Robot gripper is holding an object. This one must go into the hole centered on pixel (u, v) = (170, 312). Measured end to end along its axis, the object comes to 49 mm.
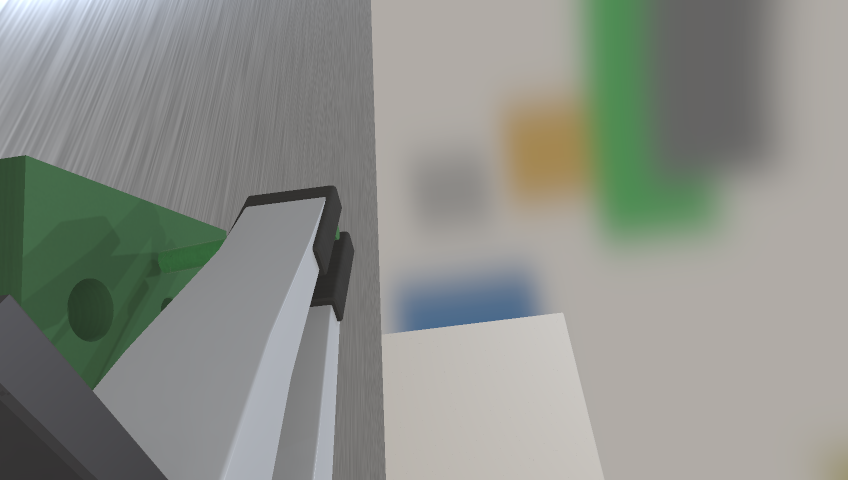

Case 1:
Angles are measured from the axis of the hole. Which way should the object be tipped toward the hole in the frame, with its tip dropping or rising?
rising

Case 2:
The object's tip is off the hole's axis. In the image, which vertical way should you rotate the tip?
Up

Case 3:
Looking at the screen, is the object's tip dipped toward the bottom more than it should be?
Yes

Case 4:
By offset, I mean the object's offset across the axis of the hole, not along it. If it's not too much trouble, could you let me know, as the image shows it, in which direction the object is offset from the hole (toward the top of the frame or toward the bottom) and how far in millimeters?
Toward the top of the frame, 14.0 mm

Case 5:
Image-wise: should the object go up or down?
Down

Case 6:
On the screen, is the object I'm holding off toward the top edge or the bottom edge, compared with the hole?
top

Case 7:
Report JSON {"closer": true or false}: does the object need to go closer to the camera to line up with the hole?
{"closer": false}

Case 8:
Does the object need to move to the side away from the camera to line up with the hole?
Yes
